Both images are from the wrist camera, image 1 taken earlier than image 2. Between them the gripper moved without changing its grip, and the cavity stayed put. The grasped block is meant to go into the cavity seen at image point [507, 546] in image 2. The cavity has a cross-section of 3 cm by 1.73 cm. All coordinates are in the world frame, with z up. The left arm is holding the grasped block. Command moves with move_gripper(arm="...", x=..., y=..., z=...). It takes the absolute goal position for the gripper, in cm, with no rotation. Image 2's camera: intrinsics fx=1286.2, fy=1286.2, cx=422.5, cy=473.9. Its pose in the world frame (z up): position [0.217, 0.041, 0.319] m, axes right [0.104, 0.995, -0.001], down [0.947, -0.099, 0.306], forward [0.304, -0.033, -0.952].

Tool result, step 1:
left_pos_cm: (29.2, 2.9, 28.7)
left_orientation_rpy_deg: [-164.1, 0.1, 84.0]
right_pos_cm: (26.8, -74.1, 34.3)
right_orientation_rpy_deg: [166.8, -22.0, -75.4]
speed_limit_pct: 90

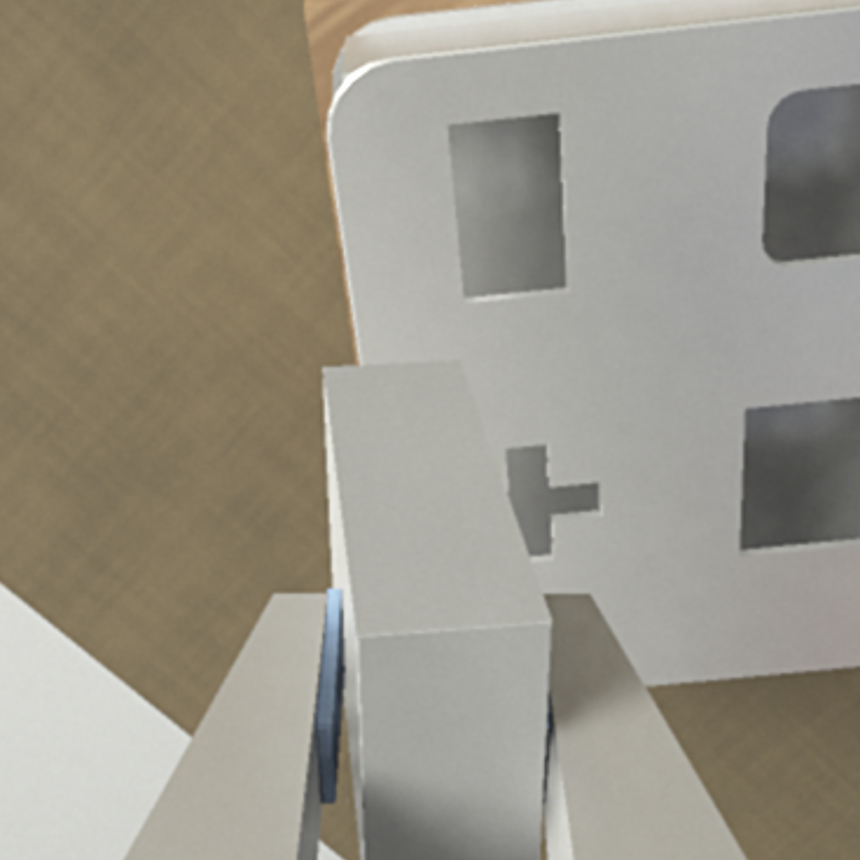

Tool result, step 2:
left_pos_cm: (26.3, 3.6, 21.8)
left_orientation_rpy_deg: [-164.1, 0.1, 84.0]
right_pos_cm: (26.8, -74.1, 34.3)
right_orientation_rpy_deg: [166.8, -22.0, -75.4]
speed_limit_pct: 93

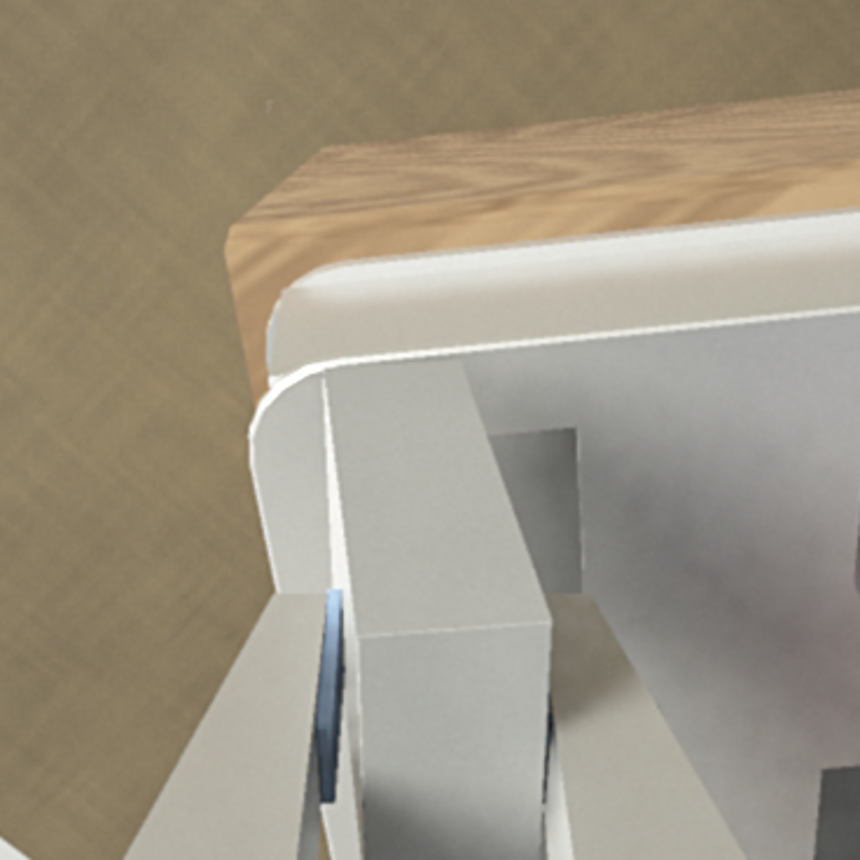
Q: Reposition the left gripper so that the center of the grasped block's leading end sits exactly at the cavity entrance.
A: move_gripper(arm="left", x=27.7, y=4.7, z=20.3)

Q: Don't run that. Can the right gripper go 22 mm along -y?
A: move_gripper(arm="right", x=26.8, y=-76.3, z=34.3)

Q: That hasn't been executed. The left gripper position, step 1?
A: (29.2, 2.9, 28.7)
